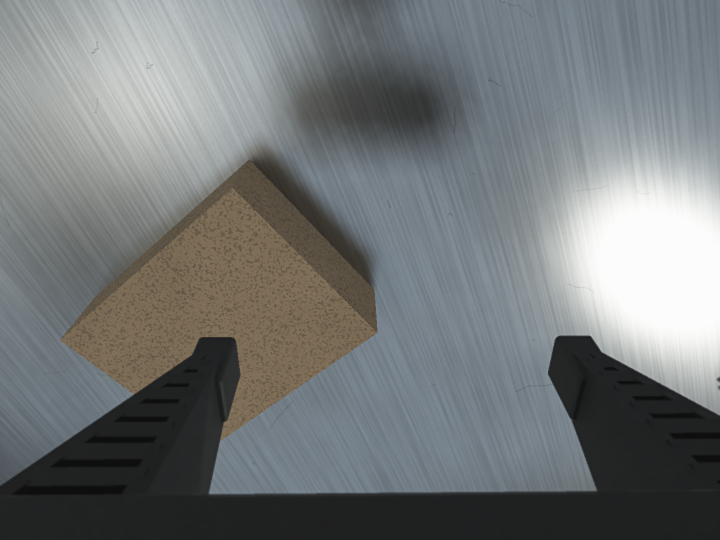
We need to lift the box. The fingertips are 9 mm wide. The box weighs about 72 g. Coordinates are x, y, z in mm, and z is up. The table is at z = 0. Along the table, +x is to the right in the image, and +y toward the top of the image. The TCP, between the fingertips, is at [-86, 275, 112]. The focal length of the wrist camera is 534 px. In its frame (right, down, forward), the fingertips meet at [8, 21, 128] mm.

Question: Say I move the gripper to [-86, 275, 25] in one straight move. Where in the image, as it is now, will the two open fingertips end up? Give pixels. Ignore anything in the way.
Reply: [281, 217] and [476, 217]

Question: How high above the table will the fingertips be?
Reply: 25 mm

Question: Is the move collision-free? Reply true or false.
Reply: false
